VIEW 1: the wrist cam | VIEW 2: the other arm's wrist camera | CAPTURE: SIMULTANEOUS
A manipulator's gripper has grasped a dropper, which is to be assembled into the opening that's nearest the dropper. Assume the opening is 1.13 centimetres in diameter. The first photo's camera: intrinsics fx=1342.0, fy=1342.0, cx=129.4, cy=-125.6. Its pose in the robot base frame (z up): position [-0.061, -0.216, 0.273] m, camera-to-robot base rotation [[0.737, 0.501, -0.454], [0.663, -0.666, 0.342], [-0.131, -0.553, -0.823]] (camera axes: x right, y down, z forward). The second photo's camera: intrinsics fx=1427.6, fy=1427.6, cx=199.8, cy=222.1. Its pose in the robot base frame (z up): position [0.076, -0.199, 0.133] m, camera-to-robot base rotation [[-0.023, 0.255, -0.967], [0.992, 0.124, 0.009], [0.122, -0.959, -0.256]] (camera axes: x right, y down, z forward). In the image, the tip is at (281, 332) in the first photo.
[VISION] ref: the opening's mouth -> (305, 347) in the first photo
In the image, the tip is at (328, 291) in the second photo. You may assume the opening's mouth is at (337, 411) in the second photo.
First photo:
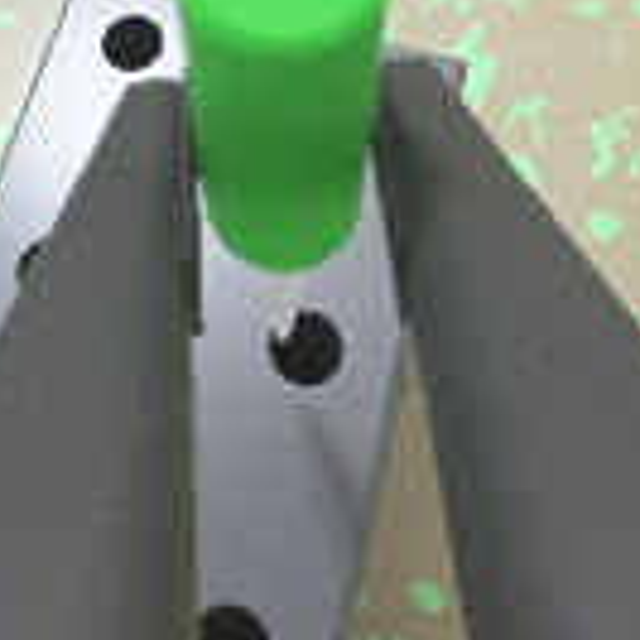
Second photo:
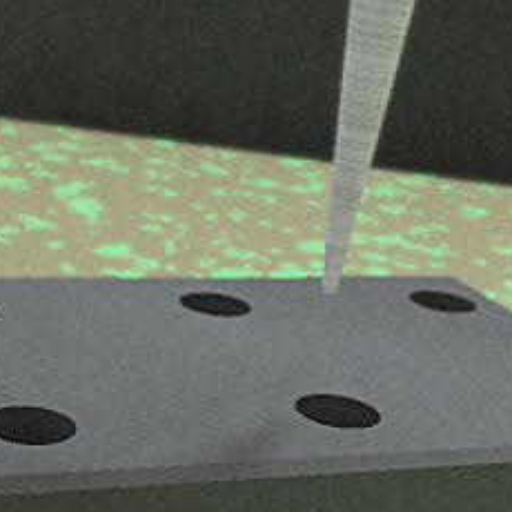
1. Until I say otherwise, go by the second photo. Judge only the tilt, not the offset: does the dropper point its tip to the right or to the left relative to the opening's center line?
Left

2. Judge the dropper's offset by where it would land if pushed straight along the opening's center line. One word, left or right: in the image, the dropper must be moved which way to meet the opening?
right

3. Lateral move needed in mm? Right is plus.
3.5 mm

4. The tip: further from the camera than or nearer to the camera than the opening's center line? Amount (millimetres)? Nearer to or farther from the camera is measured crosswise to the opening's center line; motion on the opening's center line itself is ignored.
Further, 0.6 mm

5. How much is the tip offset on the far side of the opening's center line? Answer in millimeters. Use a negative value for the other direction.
+0.6

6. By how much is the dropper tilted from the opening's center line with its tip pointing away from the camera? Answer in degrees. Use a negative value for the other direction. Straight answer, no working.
+1
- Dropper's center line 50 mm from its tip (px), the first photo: (281, 206)
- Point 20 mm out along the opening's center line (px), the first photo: (302, 309)
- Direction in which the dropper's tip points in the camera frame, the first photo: [0.09, 0.56, 0.83]
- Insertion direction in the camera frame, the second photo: [-0.12, 0.96, 0.26]
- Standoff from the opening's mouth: 15.6 mm
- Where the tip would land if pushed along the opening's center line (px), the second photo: (311, 404)
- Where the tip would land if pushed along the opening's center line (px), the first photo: (285, 361)
